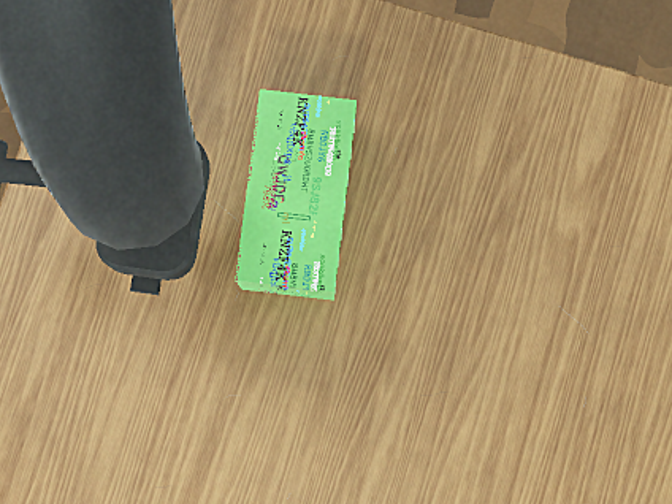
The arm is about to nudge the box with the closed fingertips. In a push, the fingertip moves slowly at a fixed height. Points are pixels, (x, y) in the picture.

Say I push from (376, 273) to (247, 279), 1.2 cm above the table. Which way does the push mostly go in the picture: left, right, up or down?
left

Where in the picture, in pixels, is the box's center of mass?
(297, 197)

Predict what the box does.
It slides, and turns clockwise by about 45° (seen from above).
